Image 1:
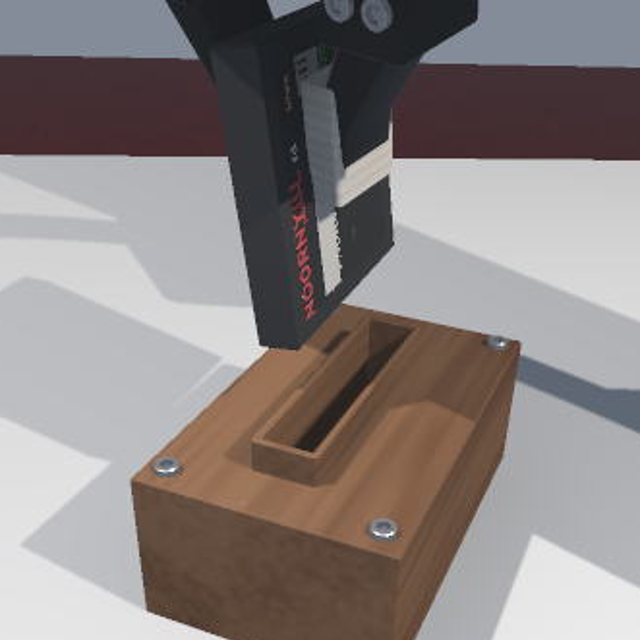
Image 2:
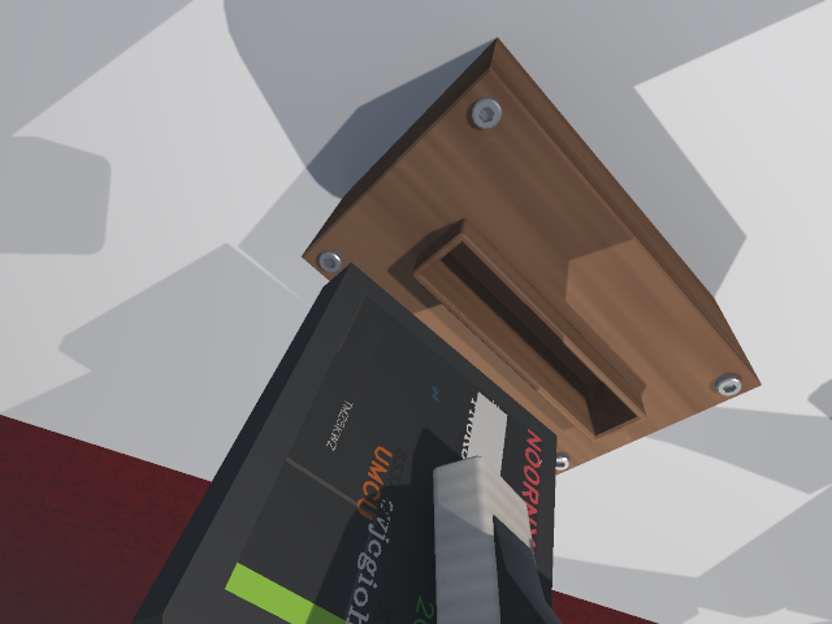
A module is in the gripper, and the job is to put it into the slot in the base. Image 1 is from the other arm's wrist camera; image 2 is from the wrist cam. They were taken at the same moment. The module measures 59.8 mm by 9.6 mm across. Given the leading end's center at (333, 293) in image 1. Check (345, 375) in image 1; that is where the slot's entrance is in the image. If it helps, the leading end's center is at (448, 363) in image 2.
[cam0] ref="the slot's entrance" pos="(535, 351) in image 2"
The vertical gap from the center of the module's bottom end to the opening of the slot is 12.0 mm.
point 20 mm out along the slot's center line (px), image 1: (348, 296)
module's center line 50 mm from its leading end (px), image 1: (308, 73)
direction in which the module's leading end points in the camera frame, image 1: [0.09, 0.83, 0.55]
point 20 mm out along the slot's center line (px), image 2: (537, 415)
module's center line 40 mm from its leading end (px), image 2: (401, 553)
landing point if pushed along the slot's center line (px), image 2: (454, 329)
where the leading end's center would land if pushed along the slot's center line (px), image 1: (332, 337)
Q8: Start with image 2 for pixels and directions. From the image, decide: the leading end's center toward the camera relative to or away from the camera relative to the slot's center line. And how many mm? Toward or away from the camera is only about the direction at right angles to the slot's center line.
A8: toward, 4 mm
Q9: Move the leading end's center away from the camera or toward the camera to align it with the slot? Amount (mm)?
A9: away, 4 mm
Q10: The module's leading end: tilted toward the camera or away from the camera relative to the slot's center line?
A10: toward
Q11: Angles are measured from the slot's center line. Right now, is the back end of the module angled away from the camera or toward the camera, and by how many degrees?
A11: Away from the camera, 7 degrees
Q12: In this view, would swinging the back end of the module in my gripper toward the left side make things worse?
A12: Yes
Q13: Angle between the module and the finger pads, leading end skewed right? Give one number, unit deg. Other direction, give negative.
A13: 10
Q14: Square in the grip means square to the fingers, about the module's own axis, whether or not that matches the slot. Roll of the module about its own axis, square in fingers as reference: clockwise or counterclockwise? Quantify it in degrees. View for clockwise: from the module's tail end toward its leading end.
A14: counterclockwise, 17 degrees
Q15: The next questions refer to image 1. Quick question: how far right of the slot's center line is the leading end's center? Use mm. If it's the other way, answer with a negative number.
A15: -3
